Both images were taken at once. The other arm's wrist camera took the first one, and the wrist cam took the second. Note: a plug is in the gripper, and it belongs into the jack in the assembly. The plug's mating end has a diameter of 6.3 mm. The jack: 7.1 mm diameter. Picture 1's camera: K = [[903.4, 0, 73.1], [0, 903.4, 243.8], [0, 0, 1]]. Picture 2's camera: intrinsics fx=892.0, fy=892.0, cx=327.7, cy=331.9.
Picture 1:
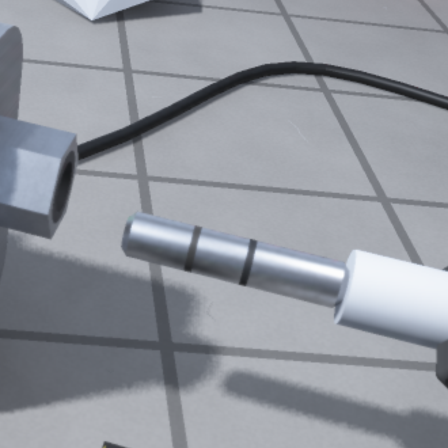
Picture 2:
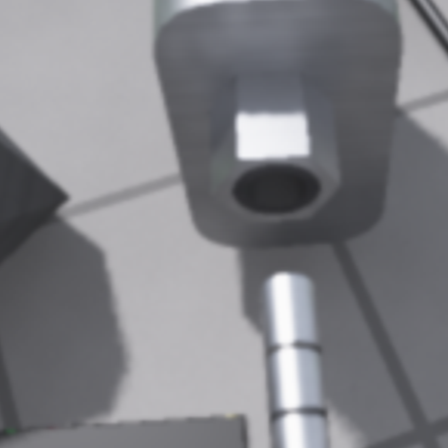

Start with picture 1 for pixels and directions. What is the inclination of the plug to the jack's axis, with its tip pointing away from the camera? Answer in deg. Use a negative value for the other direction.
0

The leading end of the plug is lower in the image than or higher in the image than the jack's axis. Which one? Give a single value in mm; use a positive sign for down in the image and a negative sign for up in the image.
3.9

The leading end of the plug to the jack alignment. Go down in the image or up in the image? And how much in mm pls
up, 3.9 mm

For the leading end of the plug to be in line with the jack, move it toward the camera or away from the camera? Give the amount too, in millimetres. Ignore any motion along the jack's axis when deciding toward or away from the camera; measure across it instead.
toward, 3.0 mm
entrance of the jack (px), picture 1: [63, 187]
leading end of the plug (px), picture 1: [125, 232]
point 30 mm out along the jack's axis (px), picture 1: [283, 241]
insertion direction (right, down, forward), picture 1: [-0.96, -0.25, 0.16]
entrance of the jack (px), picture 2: [276, 189]
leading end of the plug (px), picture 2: [286, 281]
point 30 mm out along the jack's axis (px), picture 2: [294, 439]
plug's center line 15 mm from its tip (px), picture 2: [296, 403]
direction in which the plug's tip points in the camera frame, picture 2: [-0.09, -0.90, 0.43]
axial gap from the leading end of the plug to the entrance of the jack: 9.3 mm
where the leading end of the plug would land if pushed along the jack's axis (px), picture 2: [281, 213]
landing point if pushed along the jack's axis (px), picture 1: [60, 215]

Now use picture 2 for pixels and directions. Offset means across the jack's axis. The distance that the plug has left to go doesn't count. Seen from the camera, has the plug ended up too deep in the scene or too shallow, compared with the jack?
Too deep

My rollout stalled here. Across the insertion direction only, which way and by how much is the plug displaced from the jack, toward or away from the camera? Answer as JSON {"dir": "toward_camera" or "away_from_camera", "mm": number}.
{"dir": "away_from_camera", "mm": 4.9}

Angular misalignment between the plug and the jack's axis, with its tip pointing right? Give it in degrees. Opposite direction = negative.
-1

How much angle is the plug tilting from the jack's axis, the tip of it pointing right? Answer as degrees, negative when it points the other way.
-1
